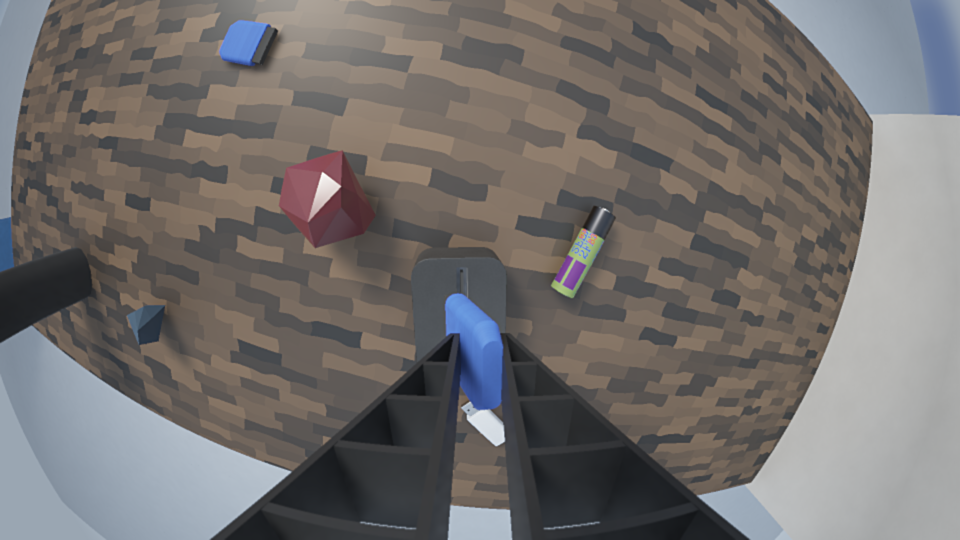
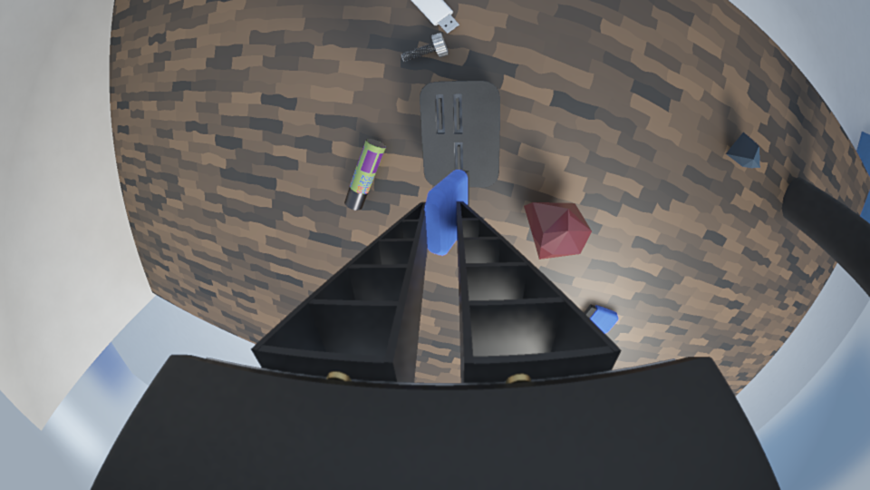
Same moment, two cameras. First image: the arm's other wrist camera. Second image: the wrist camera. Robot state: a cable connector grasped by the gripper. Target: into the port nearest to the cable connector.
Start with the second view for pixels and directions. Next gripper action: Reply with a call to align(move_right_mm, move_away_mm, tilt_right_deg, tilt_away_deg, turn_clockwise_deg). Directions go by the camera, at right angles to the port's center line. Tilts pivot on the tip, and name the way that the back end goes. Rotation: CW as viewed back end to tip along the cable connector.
align(-7.6, -1.9, 15, -4, 0)
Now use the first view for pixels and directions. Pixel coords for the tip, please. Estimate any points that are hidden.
(451, 326)
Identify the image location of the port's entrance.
(462, 291)
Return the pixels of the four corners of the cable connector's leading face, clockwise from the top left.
(443, 295), (457, 293), (459, 355), (446, 357)
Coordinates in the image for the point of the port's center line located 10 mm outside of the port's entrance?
(462, 296)
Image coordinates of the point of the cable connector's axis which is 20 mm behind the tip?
(466, 345)
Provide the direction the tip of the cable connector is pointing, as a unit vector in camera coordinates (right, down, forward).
[-0.36, -0.21, 0.91]
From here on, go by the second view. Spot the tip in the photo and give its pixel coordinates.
(464, 194)
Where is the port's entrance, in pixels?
(458, 161)
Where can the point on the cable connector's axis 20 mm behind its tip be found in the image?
(452, 207)
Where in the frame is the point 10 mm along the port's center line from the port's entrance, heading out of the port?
(457, 165)
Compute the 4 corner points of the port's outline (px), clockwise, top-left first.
(453, 142), (462, 142), (463, 180), (454, 180)
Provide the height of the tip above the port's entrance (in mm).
60.8
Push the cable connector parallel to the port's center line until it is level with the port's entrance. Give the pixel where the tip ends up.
(468, 166)
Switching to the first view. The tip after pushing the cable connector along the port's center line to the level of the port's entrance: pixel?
(450, 286)
